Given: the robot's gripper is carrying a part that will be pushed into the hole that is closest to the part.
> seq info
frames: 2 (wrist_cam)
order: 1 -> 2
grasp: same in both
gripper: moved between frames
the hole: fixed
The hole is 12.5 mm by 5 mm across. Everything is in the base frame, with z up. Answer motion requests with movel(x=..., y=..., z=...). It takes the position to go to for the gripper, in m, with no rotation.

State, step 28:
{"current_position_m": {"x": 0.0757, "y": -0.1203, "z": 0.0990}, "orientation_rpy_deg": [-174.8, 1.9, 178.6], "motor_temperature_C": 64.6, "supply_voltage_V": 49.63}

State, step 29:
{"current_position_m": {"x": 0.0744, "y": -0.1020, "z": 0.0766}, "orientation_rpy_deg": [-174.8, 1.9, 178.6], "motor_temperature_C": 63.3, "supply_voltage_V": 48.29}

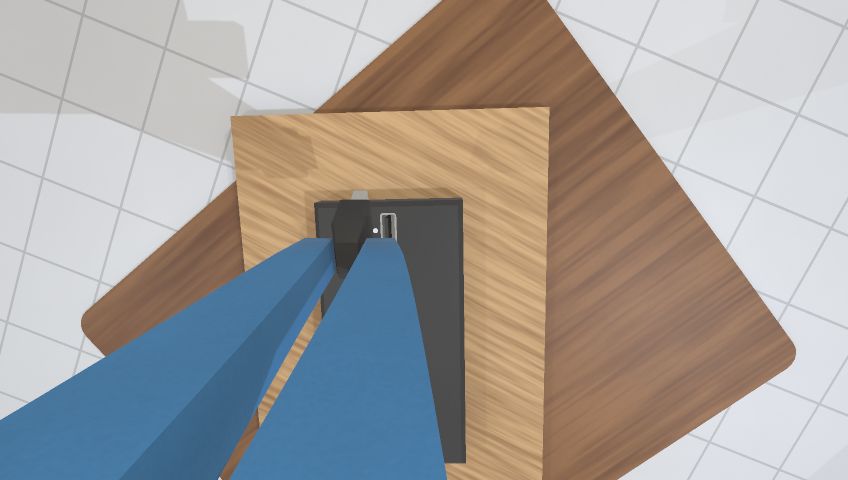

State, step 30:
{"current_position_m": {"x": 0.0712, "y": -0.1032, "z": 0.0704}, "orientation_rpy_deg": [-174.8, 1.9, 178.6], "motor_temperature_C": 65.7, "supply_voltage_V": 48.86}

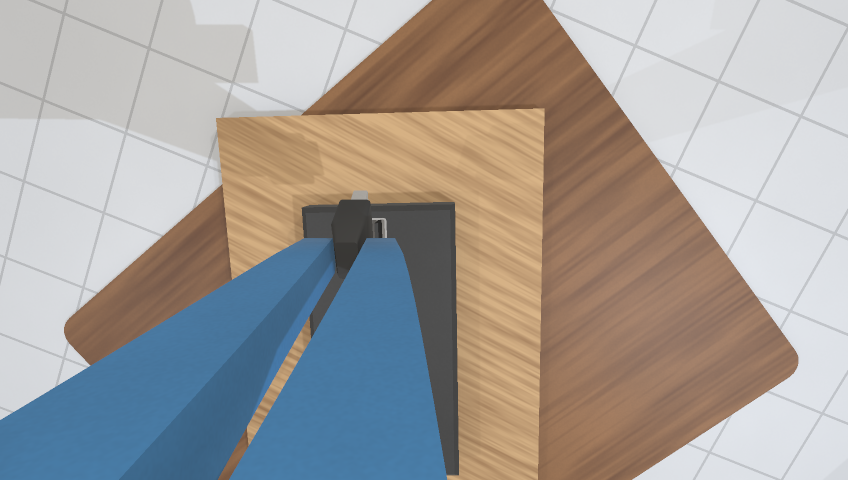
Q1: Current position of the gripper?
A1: {"x": 0.0712, "y": -0.1032, "z": 0.0704}
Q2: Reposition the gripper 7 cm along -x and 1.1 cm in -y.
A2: movel(x=0.0012, y=-0.1142, z=0.0704)
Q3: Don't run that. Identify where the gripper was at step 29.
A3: {"x": 0.0744, "y": -0.1020, "z": 0.0766}
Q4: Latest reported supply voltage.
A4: 48.86 V
